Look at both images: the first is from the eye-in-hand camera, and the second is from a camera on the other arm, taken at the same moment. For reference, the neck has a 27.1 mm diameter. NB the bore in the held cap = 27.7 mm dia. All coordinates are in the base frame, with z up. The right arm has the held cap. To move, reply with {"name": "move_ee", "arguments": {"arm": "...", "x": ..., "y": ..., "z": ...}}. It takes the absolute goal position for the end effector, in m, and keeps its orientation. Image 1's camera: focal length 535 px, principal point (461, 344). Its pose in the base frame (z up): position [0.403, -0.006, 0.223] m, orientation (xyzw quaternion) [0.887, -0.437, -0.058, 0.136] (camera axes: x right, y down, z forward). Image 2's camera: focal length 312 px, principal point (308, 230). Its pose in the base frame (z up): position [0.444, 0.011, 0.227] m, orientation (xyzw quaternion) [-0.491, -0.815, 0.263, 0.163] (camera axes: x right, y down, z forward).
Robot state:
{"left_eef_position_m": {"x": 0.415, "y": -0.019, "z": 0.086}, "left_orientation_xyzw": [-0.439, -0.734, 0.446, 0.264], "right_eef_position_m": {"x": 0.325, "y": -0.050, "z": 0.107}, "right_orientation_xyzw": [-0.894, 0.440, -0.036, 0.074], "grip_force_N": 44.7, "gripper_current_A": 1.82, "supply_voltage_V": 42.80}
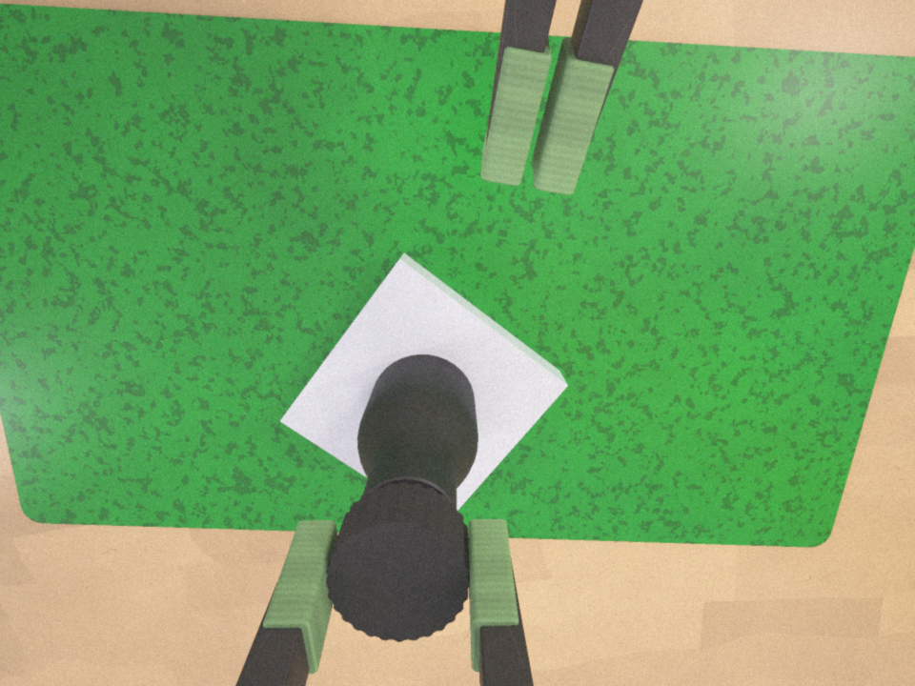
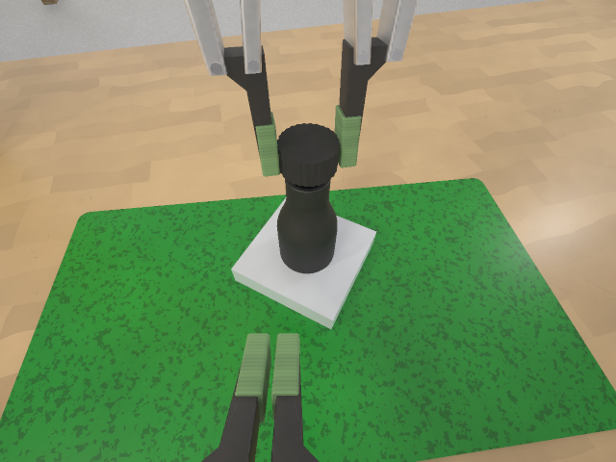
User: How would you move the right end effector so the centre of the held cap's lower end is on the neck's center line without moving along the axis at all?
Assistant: {"name": "move_ee", "arguments": {"arm": "right", "x": 0.325, "y": -0.050, "z": 0.107}}
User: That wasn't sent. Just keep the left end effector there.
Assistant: {"name": "move_ee", "arguments": {"arm": "left", "x": 0.415, "y": -0.019, "z": 0.086}}
